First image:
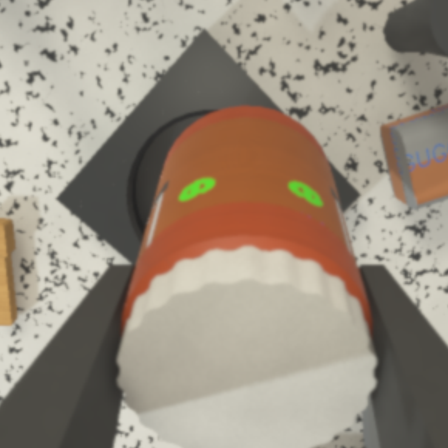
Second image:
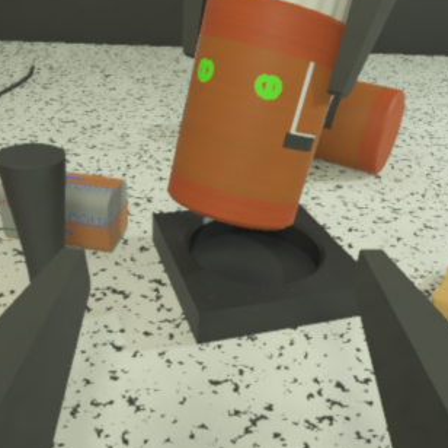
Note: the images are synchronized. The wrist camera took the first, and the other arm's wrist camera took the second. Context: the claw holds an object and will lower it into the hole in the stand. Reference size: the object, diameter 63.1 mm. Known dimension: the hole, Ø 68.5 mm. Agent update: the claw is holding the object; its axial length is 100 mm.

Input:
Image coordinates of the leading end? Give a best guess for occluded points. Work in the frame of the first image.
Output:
[246, 187]
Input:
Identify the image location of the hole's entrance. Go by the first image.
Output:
[214, 201]
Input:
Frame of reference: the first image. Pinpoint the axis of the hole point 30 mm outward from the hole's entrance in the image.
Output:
[214, 217]
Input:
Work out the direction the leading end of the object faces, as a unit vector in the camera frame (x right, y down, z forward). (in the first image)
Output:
[0.00, -0.61, 0.80]
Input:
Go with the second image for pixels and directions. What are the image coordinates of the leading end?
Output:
[229, 208]
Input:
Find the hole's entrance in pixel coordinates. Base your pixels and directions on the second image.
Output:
[255, 243]
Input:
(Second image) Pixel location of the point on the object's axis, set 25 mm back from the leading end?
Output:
[242, 157]
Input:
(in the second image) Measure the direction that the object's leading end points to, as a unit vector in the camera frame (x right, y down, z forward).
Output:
[-0.24, 0.91, 0.35]
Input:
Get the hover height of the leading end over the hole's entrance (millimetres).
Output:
20.8
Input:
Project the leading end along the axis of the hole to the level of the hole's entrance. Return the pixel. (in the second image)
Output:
[226, 244]
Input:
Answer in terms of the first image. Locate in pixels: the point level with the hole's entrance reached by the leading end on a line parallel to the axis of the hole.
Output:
[244, 178]
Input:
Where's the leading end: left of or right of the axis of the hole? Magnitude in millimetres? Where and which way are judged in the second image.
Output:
14.8 mm left
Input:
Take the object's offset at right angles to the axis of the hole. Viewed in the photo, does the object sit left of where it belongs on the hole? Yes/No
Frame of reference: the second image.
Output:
Yes
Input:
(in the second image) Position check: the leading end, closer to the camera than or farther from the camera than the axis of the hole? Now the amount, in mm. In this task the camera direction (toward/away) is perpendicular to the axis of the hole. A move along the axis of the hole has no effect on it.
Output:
3.9 mm closer
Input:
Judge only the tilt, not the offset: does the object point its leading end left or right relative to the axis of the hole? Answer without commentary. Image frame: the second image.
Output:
Left
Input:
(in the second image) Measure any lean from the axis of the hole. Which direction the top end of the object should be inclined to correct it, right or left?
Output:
It should be inclined to the left.
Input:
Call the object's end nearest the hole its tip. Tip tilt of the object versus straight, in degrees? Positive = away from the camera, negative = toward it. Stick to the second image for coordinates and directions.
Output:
-14°
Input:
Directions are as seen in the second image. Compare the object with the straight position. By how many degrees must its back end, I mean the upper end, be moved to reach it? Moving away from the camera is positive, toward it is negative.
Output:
-14°
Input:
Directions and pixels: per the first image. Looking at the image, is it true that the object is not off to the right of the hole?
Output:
No
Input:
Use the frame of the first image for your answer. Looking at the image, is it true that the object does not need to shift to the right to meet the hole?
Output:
Yes
